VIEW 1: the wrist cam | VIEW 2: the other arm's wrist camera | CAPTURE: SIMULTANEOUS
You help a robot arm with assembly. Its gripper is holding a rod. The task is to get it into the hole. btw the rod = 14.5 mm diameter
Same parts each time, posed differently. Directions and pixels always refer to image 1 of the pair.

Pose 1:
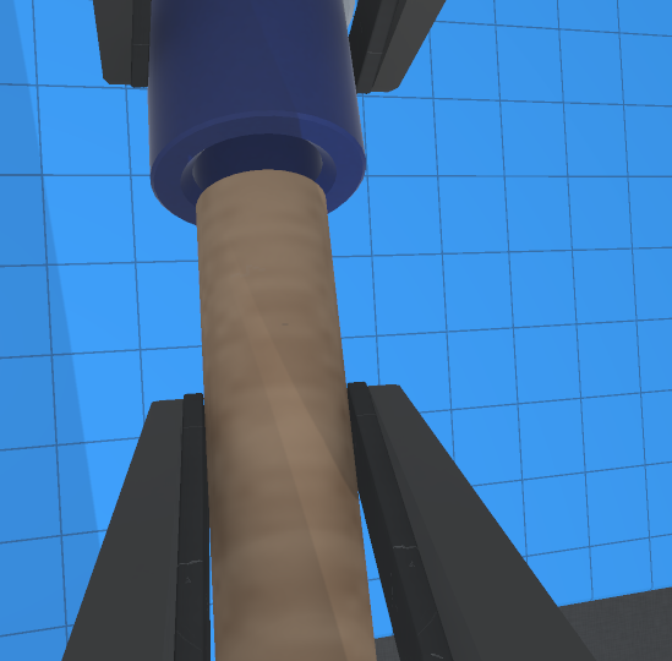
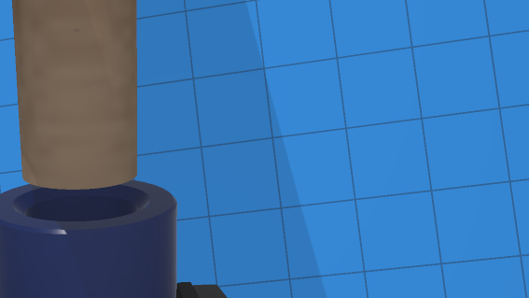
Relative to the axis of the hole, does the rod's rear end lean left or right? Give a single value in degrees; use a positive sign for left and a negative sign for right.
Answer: 0
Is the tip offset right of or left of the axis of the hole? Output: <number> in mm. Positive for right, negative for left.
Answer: 0.0
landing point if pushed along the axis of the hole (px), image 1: [258, 180]

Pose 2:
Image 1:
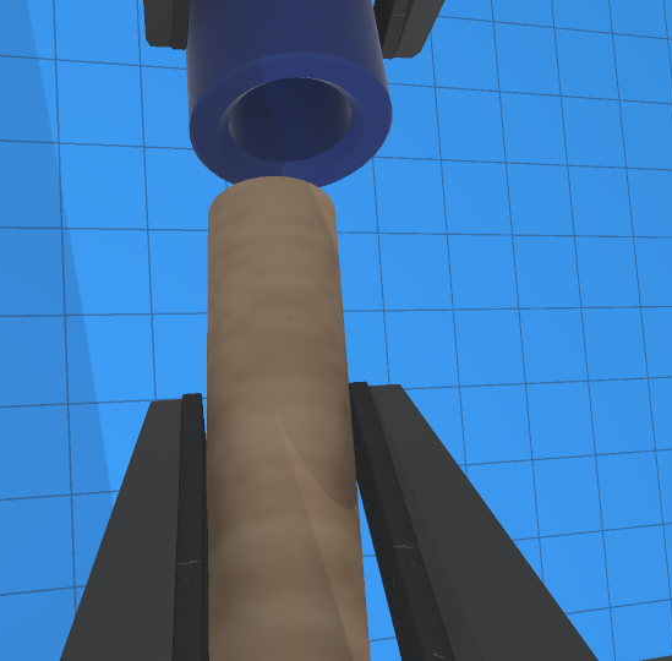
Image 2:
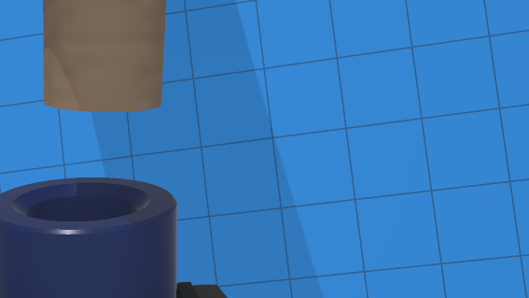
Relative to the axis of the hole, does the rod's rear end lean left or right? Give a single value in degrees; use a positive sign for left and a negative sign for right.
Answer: 3
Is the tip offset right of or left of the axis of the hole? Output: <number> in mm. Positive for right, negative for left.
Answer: -3.3
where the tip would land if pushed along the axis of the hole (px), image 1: [263, 136]

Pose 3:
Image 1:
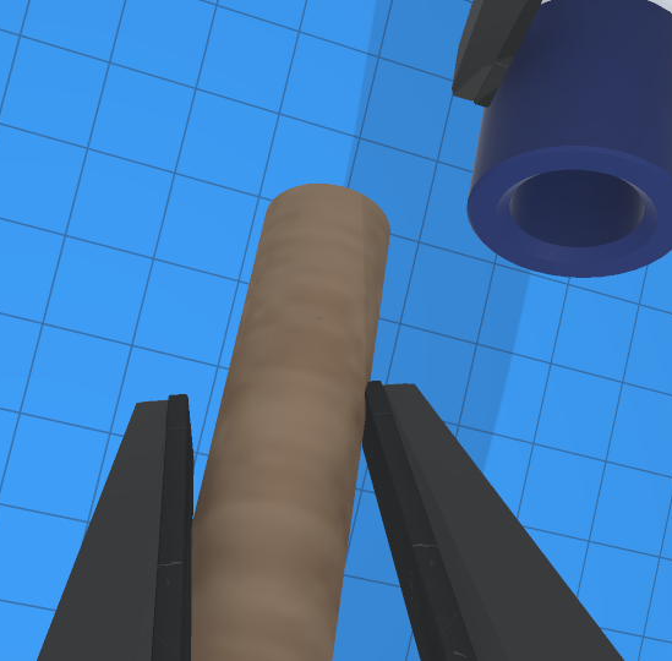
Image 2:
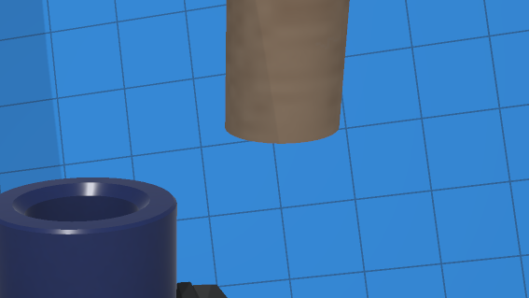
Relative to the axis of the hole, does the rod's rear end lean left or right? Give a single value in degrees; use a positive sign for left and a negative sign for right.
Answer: -4
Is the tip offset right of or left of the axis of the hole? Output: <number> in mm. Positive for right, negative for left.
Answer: -27.3
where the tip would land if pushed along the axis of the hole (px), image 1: [340, 177]

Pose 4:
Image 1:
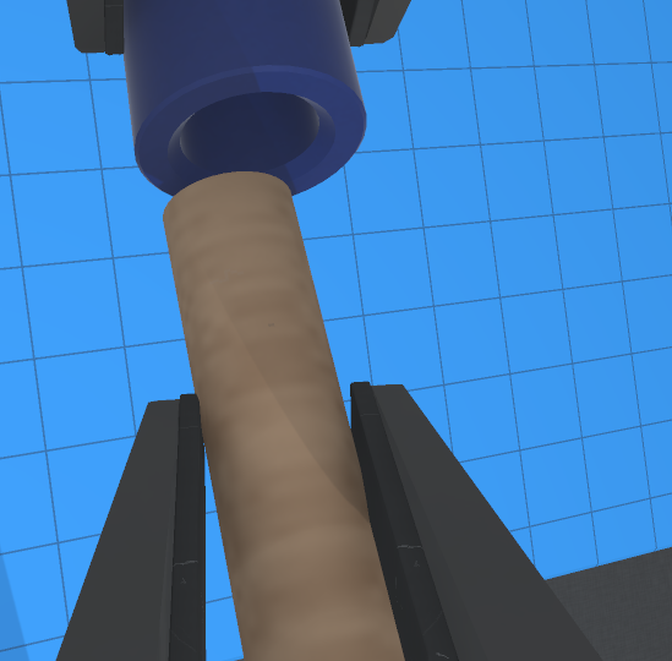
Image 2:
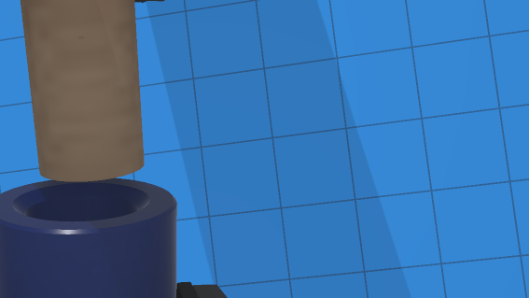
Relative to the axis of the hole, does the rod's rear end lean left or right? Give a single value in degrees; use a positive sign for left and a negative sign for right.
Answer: -3
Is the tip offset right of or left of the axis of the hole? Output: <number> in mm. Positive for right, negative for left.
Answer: -3.7
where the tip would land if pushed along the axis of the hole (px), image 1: [224, 192]

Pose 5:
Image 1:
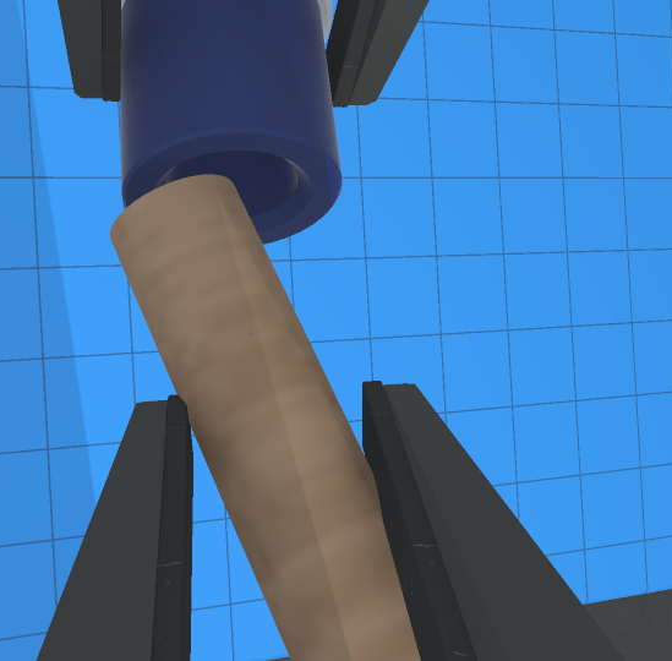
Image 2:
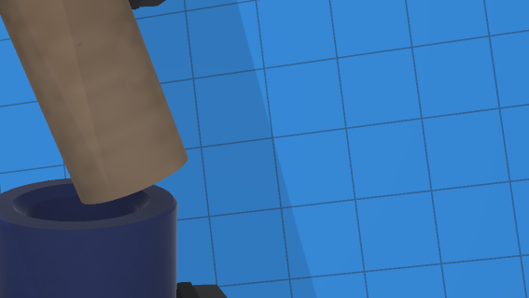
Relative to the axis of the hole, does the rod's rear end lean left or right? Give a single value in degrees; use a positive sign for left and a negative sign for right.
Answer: -20
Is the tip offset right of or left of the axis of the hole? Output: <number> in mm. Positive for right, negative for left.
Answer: -6.6
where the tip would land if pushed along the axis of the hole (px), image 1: [172, 192]

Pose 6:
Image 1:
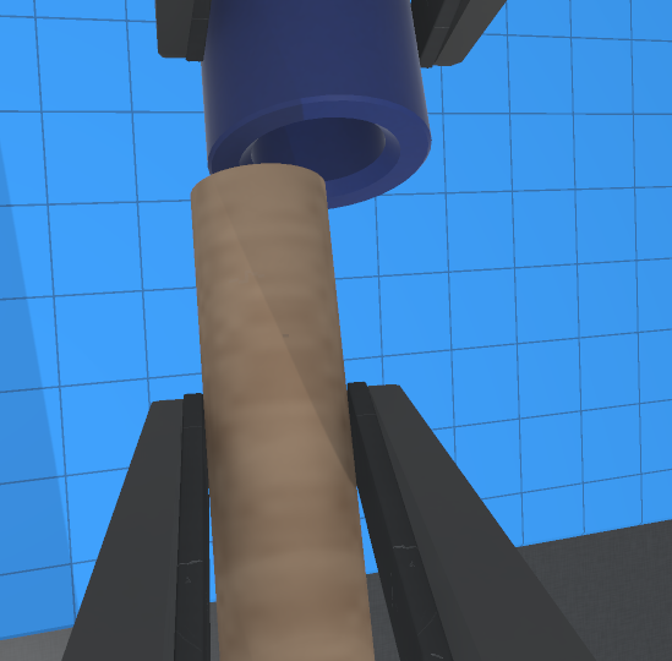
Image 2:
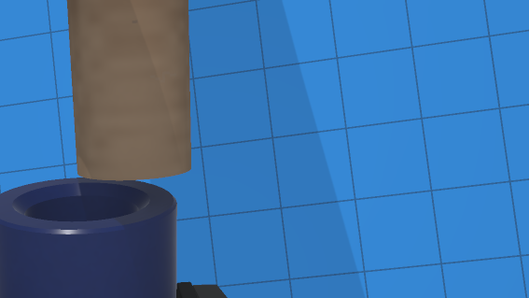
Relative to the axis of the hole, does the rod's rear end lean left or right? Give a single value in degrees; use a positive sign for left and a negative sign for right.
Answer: 0
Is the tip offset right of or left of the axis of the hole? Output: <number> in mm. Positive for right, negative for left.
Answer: -6.9
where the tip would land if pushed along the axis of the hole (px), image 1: [255, 164]
